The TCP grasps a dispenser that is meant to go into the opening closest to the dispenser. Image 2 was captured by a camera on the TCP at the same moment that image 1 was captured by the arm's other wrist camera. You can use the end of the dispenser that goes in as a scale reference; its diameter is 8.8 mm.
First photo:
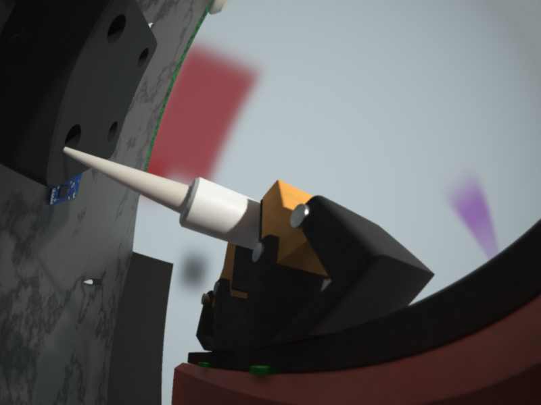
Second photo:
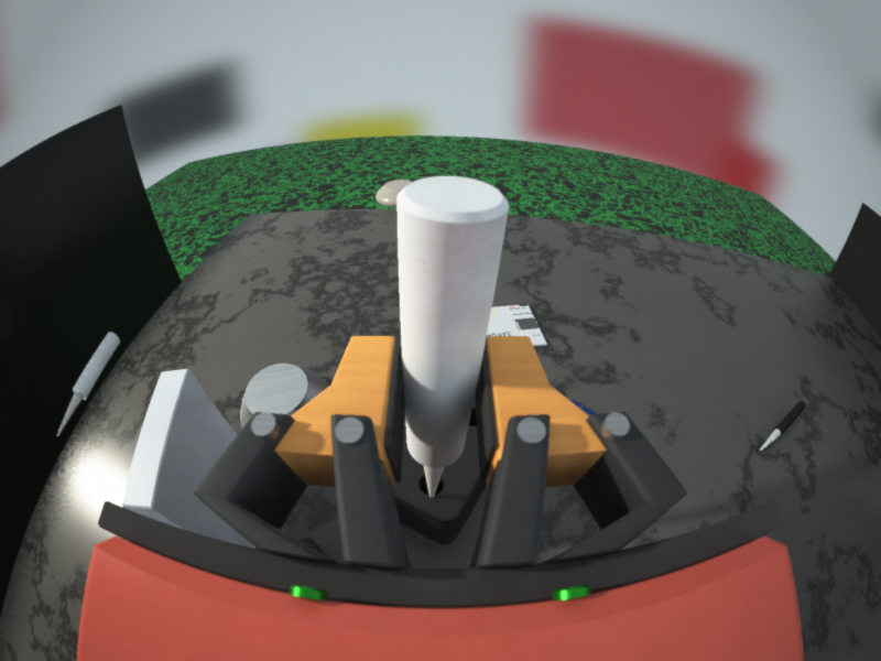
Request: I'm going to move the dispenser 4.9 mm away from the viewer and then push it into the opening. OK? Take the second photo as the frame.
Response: No. Tilt the dispenser's tail end 3 degrees to the left, pivoting on its tip. Then make that move, and slide it straight in.
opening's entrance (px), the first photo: [73, 139]
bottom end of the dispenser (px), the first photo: [64, 149]
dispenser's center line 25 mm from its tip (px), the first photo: [132, 178]
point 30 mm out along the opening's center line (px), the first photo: [153, 169]
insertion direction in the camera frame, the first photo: [-0.85, -0.31, -0.42]
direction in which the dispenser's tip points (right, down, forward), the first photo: [-0.83, -0.35, -0.44]
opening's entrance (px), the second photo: [431, 483]
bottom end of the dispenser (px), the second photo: [431, 495]
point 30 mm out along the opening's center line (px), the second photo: [429, 447]
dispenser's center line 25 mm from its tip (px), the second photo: [433, 469]
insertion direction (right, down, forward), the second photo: [0.00, 0.73, 0.69]
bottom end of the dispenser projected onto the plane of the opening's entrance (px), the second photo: [431, 495]
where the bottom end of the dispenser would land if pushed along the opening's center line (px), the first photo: [64, 149]
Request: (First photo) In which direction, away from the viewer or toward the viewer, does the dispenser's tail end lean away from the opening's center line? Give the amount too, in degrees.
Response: away, 2 degrees
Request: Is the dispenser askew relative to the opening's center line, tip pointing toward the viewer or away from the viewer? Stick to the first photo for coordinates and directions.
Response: toward
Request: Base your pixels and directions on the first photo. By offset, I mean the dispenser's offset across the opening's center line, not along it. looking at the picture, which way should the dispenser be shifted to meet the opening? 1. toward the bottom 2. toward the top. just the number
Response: 2
